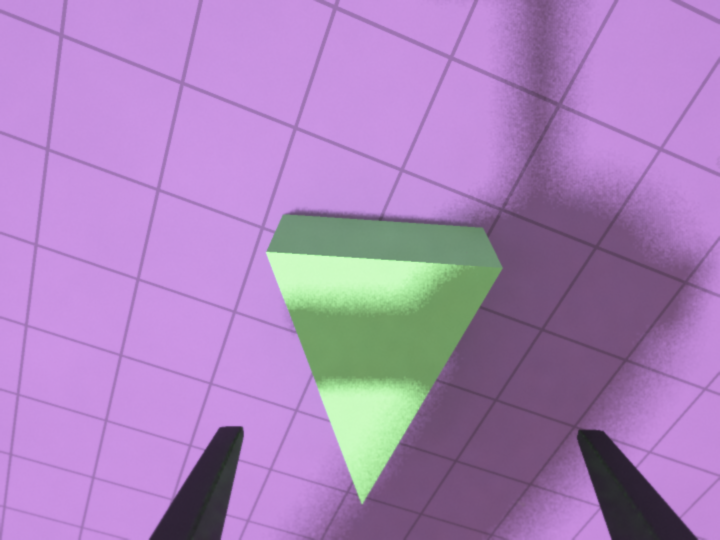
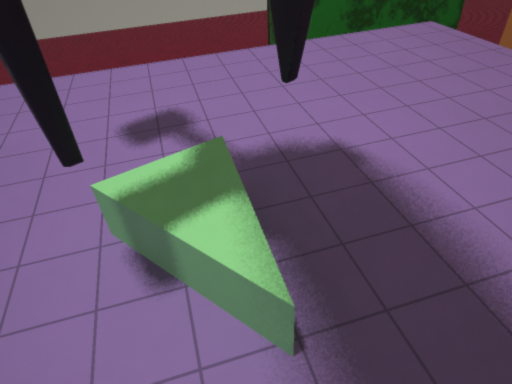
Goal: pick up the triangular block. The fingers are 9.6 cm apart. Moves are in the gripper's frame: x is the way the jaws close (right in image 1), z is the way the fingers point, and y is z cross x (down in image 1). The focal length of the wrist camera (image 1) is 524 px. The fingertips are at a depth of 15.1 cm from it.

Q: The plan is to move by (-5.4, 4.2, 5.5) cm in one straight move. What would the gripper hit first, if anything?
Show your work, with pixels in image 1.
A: Path of the gripper's tip: (409, 432) to (269, 410)
Height above the table: 7.1 cm to 1.6 cm
After 7.3 cm, a finger hits the triangular block at (409, 423).
Answer: The triangular block

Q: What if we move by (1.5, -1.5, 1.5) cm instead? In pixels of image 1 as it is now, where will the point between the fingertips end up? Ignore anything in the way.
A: (459, 359)

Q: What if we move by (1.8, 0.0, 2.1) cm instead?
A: (460, 386)

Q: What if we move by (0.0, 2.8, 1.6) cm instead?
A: (403, 459)

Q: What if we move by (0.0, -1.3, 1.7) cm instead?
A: (407, 359)
